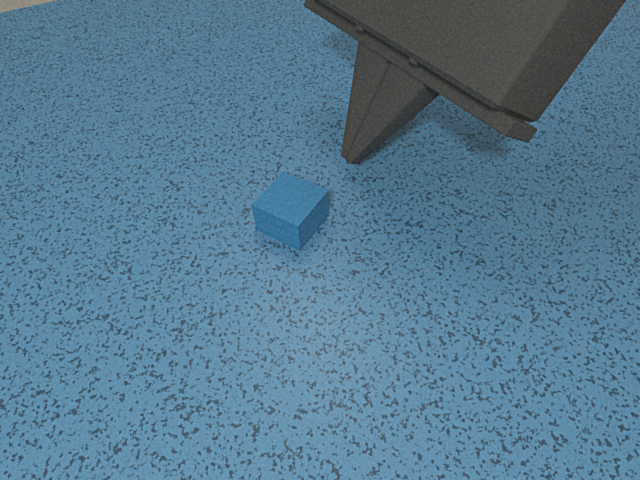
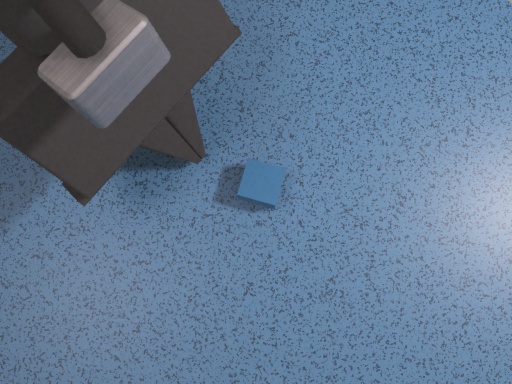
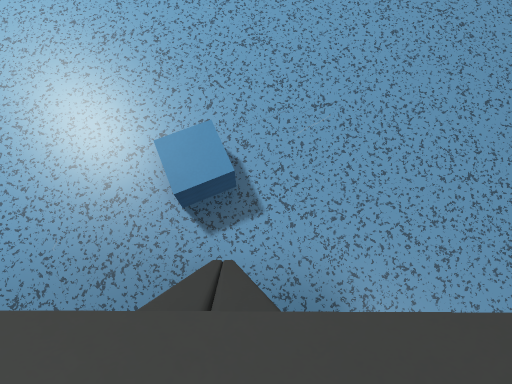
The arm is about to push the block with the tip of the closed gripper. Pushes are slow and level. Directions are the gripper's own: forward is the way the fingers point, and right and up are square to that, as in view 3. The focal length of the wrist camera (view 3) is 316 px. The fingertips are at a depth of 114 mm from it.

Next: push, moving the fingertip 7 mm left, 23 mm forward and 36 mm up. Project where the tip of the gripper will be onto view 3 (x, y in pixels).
[209, 161]

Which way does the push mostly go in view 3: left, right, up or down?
up

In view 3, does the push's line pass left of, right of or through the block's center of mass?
Right of it

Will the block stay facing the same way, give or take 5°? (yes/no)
no
